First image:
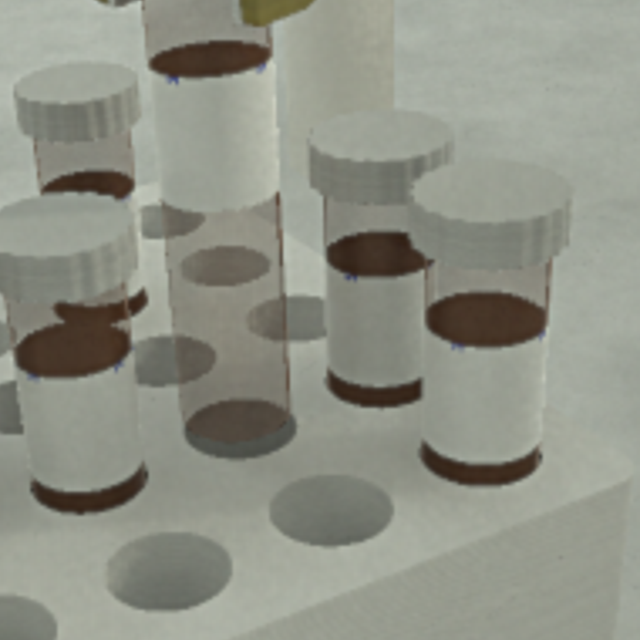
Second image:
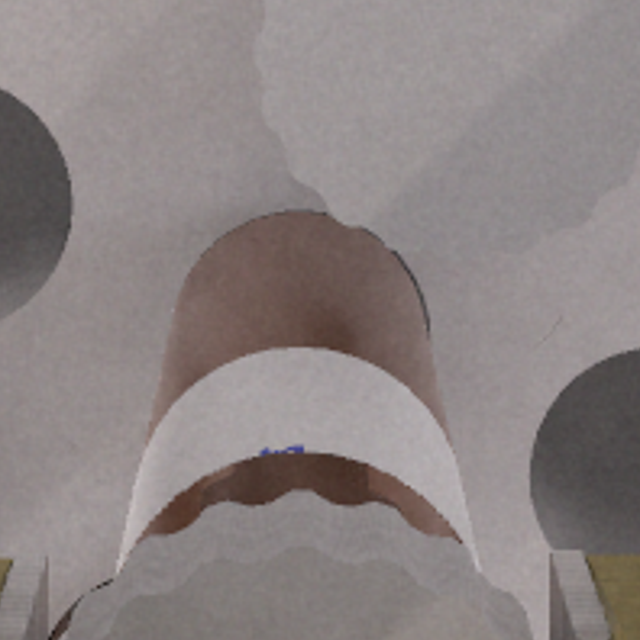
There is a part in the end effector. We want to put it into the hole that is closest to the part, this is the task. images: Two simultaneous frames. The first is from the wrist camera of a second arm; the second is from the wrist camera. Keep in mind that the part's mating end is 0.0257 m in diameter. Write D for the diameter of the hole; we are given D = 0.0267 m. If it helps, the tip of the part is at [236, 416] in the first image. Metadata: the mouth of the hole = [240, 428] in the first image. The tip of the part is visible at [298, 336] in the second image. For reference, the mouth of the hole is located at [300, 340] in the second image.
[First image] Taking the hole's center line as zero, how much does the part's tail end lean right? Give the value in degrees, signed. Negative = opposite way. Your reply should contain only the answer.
-1

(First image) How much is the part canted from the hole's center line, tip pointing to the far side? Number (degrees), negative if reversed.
-1

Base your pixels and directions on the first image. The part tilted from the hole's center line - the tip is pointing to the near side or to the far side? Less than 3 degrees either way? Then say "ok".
ok

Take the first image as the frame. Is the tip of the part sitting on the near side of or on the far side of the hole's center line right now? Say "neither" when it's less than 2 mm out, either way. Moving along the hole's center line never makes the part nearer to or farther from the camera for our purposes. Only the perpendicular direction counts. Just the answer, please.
neither

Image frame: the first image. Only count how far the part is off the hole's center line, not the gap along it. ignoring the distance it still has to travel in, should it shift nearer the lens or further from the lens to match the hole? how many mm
further from the lens, 1.0 mm

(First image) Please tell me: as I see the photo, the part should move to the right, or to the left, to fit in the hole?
To the right
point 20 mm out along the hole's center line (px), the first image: [235, 353]
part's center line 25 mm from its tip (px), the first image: [229, 320]
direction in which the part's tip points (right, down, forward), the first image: [0.09, 0.86, 0.50]
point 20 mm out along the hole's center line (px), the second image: [295, 389]
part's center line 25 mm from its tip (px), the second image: [298, 403]
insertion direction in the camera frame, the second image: [0.01, 0.01, 1.00]
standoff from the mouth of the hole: 3.9 mm
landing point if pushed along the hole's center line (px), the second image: [299, 328]
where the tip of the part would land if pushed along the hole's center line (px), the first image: [237, 430]

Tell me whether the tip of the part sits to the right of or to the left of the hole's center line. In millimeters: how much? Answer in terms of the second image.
0.2 mm left

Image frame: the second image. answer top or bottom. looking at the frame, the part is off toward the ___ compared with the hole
top
